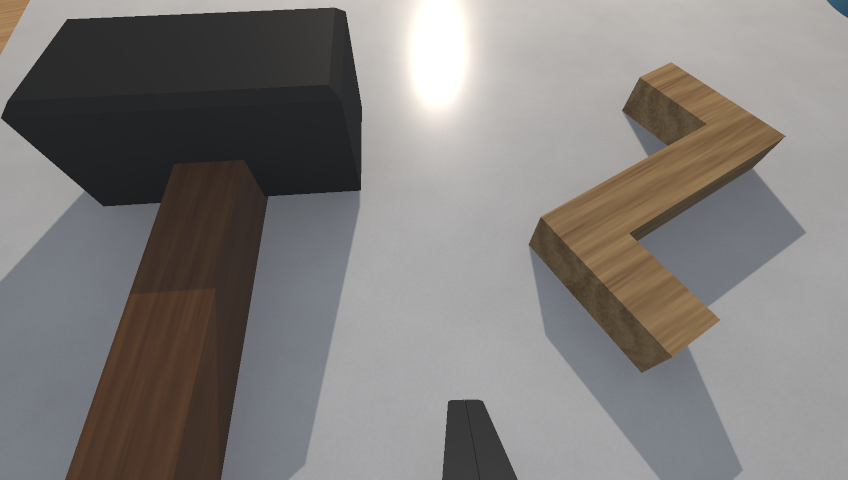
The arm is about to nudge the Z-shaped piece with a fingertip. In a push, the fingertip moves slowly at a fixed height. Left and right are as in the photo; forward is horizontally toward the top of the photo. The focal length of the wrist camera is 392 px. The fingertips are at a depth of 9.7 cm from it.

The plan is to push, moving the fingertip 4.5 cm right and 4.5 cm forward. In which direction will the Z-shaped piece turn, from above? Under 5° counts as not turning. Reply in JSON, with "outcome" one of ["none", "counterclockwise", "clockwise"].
{"outcome": "none"}
